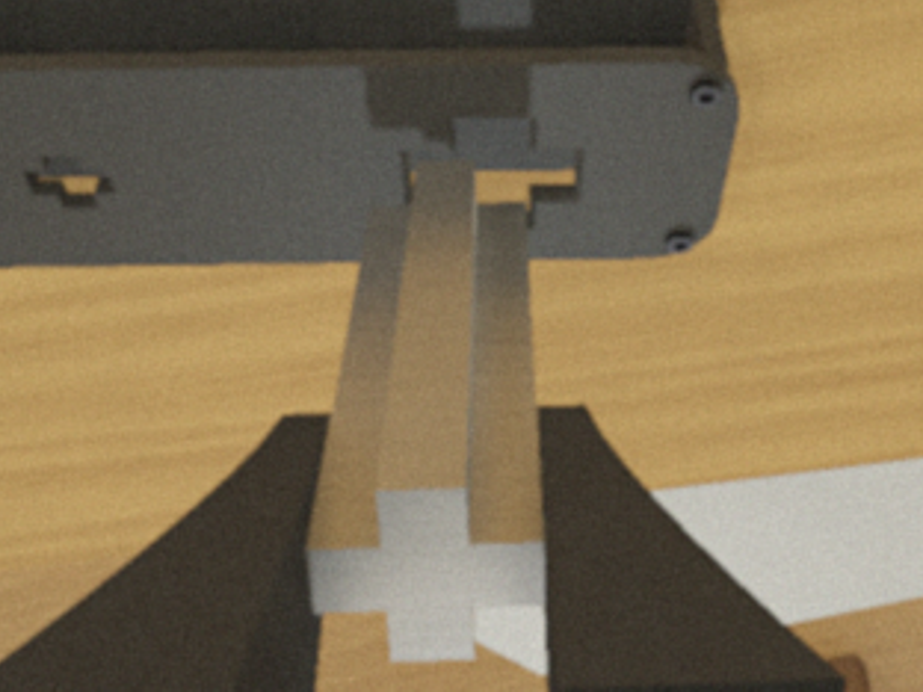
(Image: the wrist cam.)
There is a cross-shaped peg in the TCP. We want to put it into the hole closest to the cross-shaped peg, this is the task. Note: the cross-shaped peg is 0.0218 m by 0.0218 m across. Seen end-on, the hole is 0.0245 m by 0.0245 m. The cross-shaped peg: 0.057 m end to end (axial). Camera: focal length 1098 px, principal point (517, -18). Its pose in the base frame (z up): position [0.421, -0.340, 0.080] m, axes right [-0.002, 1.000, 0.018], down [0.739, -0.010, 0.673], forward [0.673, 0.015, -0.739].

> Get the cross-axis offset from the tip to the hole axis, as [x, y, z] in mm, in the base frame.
[-0.2, 6.1, 0.0]
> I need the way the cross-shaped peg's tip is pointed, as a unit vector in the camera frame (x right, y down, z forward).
[-0.02, -0.37, 0.93]
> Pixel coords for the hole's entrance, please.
(492, 177)
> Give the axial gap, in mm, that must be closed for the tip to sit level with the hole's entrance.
8.6 mm
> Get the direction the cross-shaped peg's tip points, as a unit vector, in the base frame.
[0.35, 0.00, -0.94]
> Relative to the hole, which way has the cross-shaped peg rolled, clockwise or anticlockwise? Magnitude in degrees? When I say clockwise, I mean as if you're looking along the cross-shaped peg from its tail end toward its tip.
1 degree anticlockwise
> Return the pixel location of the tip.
(449, 227)
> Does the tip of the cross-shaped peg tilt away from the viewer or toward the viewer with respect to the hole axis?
Away
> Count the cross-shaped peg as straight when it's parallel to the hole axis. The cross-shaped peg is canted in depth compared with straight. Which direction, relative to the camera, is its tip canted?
Away from the camera
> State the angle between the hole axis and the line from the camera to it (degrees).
52
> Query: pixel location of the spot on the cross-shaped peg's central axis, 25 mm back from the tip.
(441, 347)
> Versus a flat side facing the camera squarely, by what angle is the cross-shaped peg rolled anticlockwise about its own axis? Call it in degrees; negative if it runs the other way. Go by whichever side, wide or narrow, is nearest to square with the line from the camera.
6
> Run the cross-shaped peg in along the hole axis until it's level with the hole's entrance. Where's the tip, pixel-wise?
(450, 178)
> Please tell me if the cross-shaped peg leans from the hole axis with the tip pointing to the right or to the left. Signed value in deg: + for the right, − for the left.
1
